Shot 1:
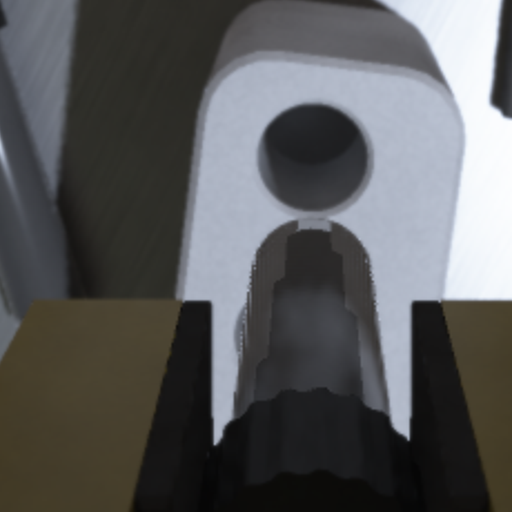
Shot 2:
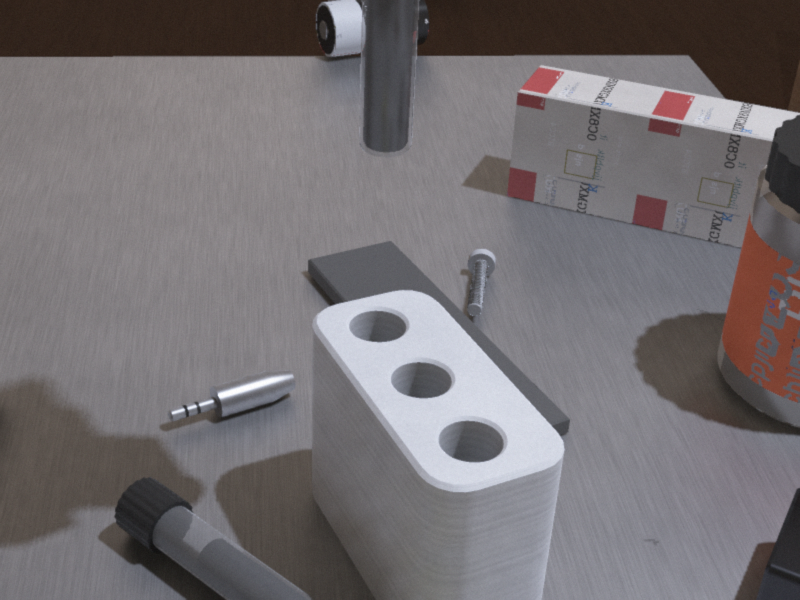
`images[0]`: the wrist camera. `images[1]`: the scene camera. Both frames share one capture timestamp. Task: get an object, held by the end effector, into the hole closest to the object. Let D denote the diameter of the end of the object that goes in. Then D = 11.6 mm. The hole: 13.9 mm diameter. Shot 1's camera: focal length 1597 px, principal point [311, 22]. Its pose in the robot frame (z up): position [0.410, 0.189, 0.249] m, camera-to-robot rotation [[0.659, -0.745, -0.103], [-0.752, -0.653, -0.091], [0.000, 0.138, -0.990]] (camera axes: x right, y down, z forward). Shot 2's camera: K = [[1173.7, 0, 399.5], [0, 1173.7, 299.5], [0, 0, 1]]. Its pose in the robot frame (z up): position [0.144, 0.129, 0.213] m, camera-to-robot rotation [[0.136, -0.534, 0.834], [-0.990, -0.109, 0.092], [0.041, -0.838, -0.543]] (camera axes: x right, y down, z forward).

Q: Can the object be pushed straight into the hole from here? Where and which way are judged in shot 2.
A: Yes. It's lined up and straight, so slide it straight in.

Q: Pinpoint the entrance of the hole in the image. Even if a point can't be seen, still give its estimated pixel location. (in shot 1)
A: [312, 159]

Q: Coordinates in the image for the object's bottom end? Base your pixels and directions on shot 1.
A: [311, 274]

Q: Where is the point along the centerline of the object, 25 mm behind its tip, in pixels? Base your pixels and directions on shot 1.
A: [311, 366]

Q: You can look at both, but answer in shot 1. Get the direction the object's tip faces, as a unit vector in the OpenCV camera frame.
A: [0.00, -0.14, 0.99]

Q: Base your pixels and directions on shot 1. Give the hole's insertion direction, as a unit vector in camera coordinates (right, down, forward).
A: [0.00, -0.14, 0.99]

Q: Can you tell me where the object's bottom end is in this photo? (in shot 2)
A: [385, 146]

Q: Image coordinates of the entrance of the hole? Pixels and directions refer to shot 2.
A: [377, 323]

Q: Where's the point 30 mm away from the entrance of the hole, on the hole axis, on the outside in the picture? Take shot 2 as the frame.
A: [381, 214]

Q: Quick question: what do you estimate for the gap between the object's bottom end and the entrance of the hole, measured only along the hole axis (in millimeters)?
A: 47.2

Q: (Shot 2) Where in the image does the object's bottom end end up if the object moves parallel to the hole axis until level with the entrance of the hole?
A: [378, 324]

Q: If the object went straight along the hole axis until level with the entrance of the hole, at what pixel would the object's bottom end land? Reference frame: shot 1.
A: [311, 162]
